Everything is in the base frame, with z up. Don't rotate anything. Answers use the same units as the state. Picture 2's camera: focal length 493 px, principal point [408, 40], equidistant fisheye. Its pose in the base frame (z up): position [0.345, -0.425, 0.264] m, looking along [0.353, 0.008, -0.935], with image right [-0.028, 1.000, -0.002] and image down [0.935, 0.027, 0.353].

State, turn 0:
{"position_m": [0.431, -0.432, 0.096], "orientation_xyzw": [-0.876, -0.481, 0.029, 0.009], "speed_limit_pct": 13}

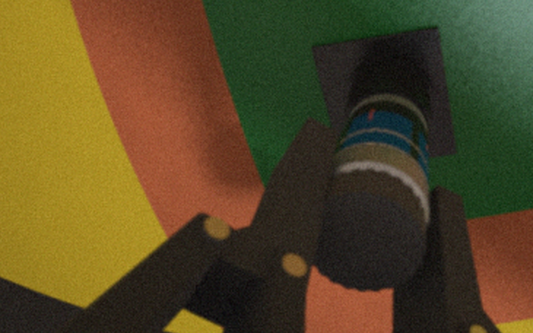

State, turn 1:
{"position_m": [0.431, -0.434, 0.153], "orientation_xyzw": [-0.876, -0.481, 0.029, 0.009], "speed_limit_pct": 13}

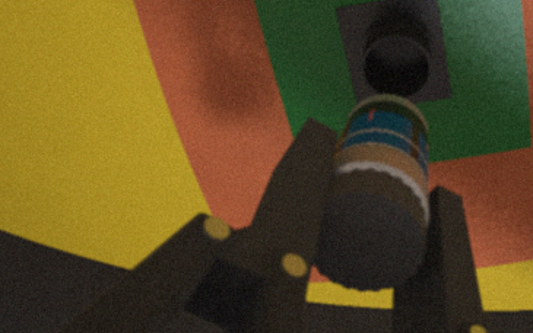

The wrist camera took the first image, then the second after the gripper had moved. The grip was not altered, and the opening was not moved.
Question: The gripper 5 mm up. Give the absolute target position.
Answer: [0.431, -0.434, 0.158]

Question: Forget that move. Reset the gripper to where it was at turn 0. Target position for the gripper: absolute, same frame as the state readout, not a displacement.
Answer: [0.431, -0.432, 0.096]

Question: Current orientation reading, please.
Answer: [-0.876, -0.481, 0.029, 0.009]
